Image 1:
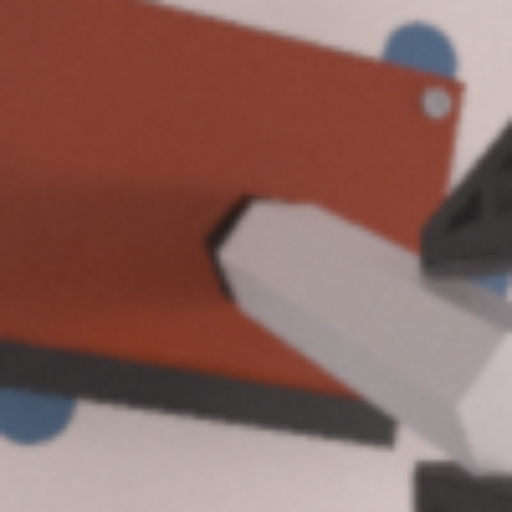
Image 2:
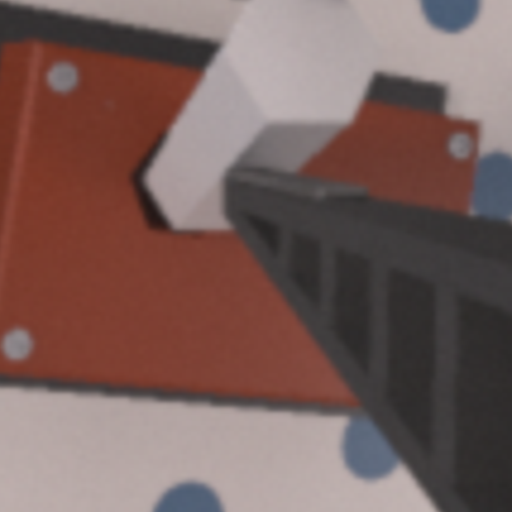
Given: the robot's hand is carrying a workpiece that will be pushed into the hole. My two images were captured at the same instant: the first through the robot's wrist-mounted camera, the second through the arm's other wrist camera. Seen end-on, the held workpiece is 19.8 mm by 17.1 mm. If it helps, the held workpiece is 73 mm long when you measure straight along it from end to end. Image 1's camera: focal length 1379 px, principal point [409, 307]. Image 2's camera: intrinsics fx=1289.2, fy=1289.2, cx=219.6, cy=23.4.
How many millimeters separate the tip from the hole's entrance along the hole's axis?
Can't tell exactly from this far: probably 6 to 29 mm. A closer look would help.
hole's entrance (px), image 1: [264, 251]
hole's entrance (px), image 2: [183, 183]
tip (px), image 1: [277, 257]
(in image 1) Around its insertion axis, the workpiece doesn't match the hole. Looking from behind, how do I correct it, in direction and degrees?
Clockwise by 8°
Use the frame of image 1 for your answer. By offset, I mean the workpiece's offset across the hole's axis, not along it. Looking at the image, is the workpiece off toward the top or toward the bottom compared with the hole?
It's off toward the bottom of the image.
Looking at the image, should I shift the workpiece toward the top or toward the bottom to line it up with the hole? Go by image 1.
Shift it toward the top of the image.
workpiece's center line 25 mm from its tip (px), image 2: [229, 145]
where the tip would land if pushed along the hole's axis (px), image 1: [262, 261]
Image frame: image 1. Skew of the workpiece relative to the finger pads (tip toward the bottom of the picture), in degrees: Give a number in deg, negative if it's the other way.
-16
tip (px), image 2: [201, 179]
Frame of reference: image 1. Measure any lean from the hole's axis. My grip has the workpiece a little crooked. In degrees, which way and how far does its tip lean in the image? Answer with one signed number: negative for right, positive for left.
9°
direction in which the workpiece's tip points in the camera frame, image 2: [-0.18, 0.32, 0.93]
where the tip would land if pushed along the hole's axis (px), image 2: [184, 175]
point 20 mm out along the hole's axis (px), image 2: [222, 194]
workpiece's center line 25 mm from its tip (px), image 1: [346, 298]
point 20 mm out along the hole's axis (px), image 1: [297, 242]
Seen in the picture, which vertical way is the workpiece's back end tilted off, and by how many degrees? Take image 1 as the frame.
Down, 17°
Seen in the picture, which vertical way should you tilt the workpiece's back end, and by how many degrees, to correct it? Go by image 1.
Up, 17°
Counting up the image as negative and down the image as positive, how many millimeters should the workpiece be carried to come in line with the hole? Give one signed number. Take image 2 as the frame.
+1.5 mm
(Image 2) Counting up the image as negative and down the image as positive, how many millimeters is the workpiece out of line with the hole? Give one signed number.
-1.5 mm
